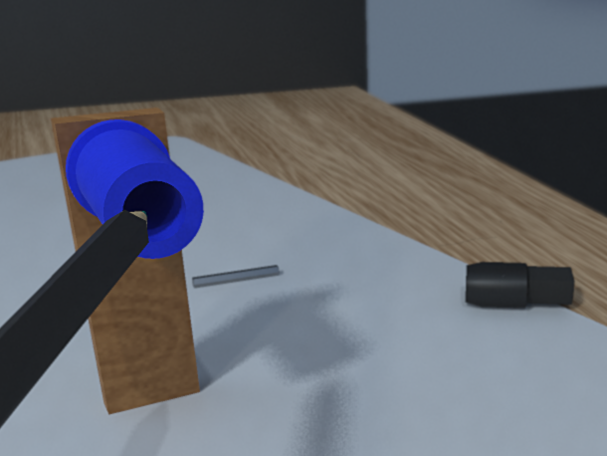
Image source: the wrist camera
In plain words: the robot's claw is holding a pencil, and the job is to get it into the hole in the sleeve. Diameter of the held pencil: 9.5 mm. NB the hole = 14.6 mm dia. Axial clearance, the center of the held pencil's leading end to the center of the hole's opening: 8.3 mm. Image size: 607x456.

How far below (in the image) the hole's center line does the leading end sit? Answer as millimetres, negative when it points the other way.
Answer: -2.7
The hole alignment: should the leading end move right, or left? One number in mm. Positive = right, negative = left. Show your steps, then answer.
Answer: Leading end at (144, 213), hole at (154, 211)
Gap along the axis ≈ 8.3 mm
Pushed straight in, it lands at (135, 203)
Its miss has a component of 17.8 px left
Scale that way ≈ 4.42 px/mm
Offset = 17.8 / 4.42 = 4.0 mm
=> 4.0
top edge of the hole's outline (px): (150, 181)
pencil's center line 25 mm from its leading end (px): (108, 253)
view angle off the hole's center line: 21°
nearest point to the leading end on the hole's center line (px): (163, 222)
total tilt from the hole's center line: 29°
